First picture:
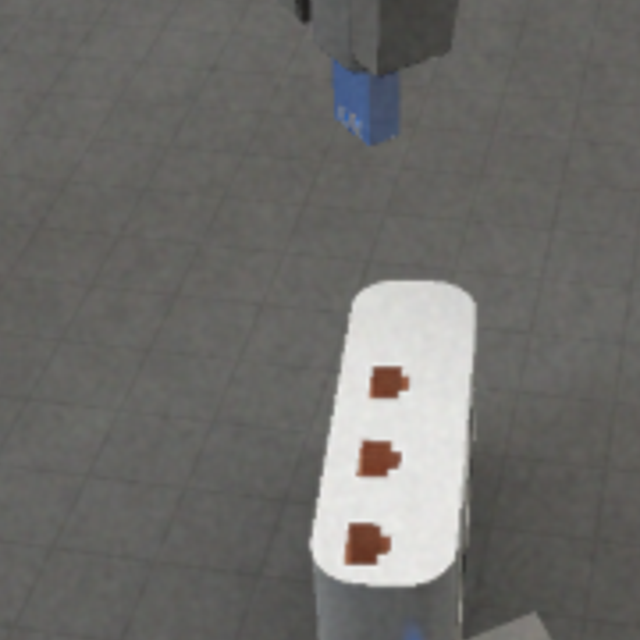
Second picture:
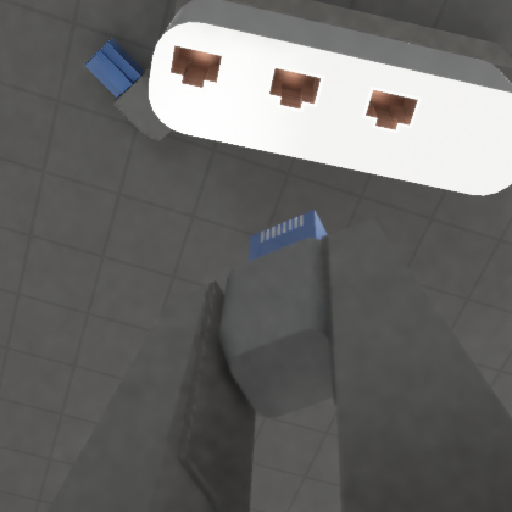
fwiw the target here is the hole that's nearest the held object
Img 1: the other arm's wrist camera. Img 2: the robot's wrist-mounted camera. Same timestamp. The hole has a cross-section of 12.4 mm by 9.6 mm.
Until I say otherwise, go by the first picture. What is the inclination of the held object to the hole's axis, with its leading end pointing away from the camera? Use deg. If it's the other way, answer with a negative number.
0
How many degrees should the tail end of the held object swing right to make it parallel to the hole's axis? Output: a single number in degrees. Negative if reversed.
0
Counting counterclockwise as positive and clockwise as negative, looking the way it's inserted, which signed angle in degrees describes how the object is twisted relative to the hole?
38°
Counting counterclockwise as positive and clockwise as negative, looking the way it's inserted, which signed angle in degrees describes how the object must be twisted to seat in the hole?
-38°
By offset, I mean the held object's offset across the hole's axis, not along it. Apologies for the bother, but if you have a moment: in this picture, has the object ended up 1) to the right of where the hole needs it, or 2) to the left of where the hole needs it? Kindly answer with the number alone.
1
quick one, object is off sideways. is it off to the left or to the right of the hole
to the right
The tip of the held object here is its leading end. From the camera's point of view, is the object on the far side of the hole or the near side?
The near side
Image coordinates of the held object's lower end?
(367, 127)
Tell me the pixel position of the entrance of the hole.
(374, 459)
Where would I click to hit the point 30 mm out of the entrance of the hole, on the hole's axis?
(371, 351)
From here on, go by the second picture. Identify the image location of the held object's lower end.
(290, 238)
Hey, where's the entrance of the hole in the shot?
(294, 86)
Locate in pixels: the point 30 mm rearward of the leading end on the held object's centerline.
(290, 350)
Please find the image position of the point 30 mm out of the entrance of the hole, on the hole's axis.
(295, 126)
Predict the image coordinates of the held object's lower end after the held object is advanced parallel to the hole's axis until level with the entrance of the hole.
(291, 88)
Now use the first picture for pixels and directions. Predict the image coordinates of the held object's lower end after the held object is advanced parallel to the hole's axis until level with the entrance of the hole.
(377, 461)
